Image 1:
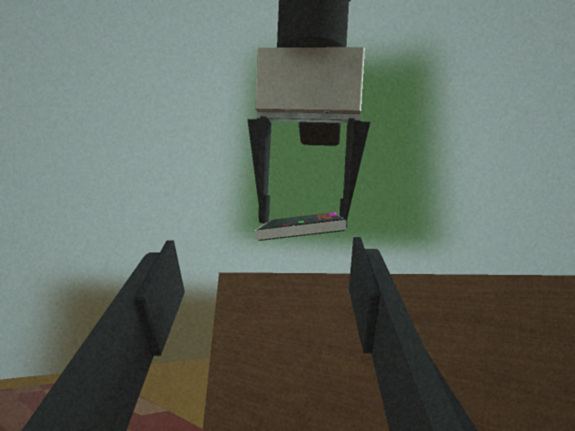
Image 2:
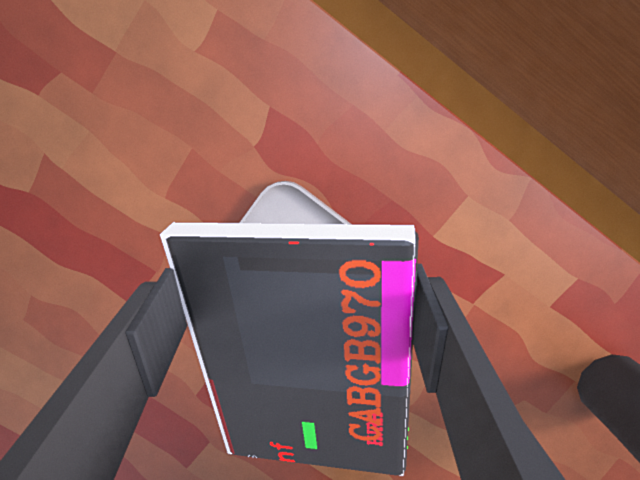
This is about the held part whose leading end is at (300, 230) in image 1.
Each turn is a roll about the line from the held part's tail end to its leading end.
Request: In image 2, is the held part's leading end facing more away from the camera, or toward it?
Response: Away

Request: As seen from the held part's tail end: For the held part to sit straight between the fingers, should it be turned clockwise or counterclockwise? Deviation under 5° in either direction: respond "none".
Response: Counterclockwise
